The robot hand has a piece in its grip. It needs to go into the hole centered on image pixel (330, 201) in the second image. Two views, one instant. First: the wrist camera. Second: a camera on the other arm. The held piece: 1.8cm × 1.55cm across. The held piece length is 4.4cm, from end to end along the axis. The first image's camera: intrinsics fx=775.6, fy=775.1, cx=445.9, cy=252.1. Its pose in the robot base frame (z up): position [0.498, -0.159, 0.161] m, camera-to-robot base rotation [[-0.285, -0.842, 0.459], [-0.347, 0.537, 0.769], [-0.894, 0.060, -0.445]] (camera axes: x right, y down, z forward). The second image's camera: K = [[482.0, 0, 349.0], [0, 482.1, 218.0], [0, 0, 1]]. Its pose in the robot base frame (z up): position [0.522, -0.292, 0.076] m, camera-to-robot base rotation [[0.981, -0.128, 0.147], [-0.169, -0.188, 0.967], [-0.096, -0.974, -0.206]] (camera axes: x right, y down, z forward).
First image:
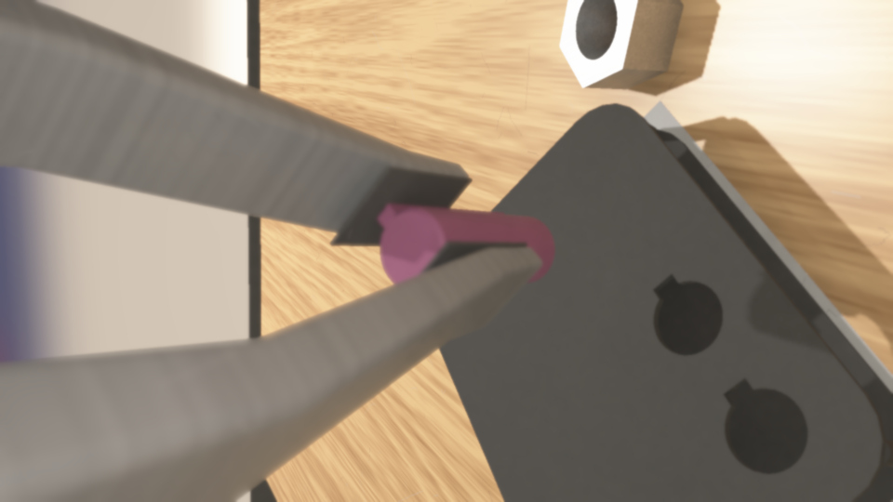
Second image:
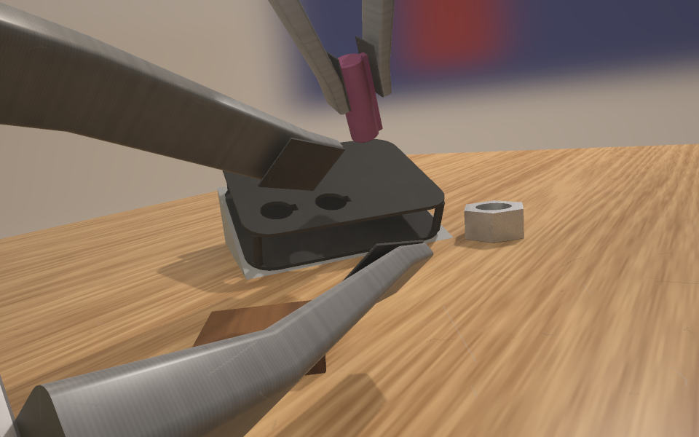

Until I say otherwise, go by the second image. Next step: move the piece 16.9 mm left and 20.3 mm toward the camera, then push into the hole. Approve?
Not yet. Swing the piece's rear end 16° right and 7° away from the camera, pivoting on its tip. Twist it 3° clockwise, as seen from its rear end. Then make that move, and push it straight in.
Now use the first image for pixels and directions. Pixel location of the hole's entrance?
(687, 317)
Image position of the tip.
(526, 249)
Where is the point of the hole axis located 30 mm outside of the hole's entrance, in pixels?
(615, 293)
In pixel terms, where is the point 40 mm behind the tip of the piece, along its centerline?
(422, 249)
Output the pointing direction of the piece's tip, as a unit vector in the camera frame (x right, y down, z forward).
[0.57, 0.00, 0.82]
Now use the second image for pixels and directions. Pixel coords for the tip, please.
(365, 135)
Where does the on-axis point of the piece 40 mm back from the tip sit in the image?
(349, 67)
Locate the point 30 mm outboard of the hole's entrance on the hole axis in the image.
(332, 152)
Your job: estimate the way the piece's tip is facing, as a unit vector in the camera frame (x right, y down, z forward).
[0.22, 0.75, 0.63]
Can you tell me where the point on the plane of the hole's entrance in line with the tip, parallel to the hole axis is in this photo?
(361, 184)
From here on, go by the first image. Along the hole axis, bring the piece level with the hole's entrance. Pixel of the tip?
(603, 277)
